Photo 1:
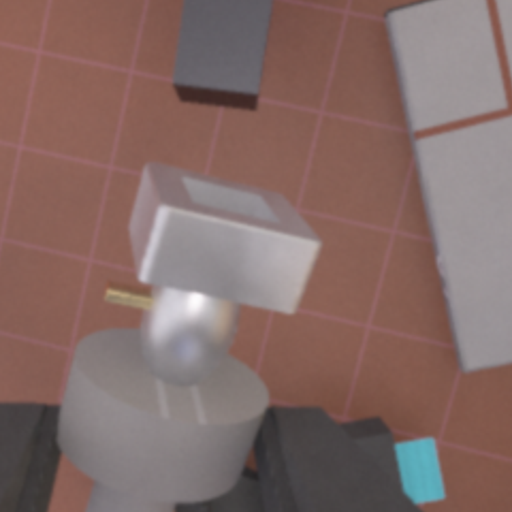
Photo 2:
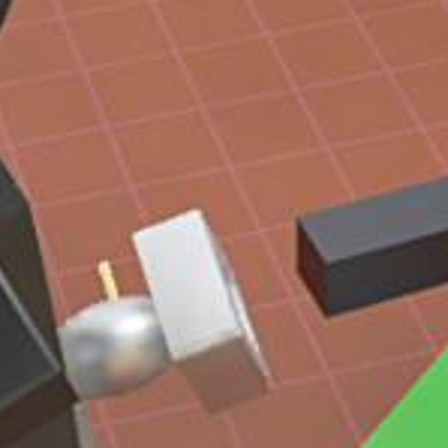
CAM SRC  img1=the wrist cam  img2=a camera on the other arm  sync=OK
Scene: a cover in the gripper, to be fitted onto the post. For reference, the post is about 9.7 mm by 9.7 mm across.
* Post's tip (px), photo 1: [216, 98]
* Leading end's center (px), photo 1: [229, 198]
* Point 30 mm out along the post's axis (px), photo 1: [180, 345]
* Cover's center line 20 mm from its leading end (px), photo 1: [182, 343]
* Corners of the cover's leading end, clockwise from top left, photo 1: [145, 159], [283, 193], [326, 245], [158, 205]
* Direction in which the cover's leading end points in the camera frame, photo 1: [0.27, -0.87, -0.41]
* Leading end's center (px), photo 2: [236, 300]
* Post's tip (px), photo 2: [311, 267]
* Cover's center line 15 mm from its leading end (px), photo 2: [126, 343]
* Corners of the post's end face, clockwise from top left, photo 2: [296, 216], [326, 263], [325, 319], [296, 272]
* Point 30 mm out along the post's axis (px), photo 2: [91, 329]
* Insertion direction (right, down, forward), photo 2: [0.93, -0.26, 0.27]
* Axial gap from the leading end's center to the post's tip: 1.16 cm
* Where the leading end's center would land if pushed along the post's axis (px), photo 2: [321, 276]
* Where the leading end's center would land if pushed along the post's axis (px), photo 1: [244, 99]
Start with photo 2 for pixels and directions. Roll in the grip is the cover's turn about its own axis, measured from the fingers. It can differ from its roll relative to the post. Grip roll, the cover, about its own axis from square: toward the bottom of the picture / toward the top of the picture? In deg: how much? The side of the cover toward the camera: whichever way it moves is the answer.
6 degrees down
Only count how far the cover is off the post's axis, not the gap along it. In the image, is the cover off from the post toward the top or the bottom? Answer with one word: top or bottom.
bottom
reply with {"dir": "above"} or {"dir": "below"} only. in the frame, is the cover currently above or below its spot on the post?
{"dir": "below"}
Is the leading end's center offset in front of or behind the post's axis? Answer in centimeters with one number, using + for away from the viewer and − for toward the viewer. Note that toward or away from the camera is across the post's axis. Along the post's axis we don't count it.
-0.32
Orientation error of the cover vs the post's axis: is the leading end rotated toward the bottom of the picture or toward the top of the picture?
Up
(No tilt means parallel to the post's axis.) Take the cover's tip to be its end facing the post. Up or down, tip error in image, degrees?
Up 5°
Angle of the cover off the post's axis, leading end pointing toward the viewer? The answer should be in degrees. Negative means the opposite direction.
19
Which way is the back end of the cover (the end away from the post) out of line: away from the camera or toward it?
Away from the camera
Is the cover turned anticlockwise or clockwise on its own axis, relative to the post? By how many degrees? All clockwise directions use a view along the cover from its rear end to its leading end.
16 degrees clockwise
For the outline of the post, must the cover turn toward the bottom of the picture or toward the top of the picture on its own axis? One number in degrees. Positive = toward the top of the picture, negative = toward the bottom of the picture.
16
